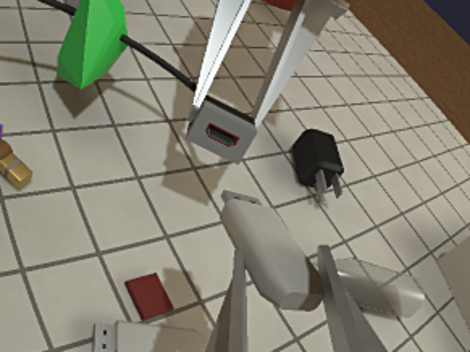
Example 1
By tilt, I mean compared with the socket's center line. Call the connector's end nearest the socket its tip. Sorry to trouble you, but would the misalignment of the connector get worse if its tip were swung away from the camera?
No

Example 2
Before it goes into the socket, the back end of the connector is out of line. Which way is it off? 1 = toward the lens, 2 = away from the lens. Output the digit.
2

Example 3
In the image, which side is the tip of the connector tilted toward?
Left

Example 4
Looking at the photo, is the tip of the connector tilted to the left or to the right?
To the left.

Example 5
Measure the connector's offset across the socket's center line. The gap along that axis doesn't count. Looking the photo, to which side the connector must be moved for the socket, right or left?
Left

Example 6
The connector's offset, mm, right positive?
4 mm

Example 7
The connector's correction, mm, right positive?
-4 mm

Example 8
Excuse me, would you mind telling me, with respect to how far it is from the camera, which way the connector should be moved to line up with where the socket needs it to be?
Nearer the camera
